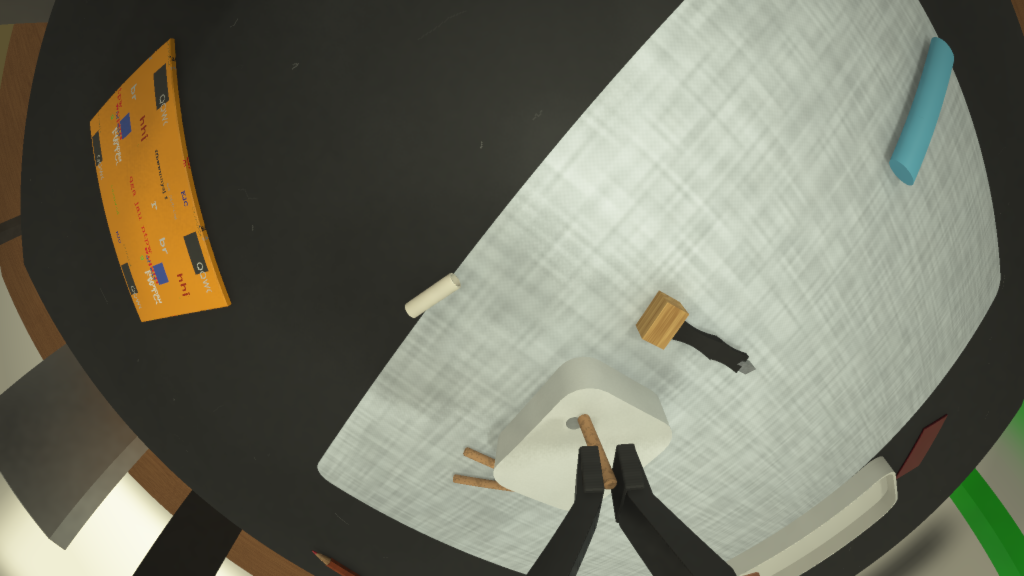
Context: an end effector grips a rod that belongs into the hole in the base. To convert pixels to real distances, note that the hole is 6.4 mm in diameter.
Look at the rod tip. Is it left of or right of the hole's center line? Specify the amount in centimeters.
0.34 cm right
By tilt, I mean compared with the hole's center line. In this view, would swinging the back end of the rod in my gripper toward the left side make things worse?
No
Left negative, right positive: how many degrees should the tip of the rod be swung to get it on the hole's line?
10°
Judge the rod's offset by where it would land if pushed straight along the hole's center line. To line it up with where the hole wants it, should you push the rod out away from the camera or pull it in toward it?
Push out
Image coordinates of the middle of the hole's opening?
(574, 423)
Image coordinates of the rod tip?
(583, 417)
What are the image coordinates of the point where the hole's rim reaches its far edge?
(575, 429)
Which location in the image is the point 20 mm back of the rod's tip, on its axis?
(599, 457)
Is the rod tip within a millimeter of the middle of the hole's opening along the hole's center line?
yes
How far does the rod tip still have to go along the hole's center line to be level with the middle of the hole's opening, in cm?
0.05 cm
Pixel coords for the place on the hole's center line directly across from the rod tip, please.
(574, 424)
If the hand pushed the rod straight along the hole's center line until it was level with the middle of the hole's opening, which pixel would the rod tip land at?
(583, 417)
